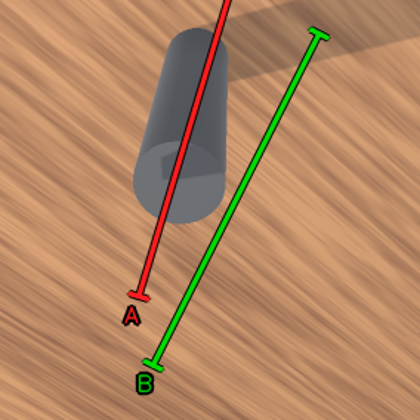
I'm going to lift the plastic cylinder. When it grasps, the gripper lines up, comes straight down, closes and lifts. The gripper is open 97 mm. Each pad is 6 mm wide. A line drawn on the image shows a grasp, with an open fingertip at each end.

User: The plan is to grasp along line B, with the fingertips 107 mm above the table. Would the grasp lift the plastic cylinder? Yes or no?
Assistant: No
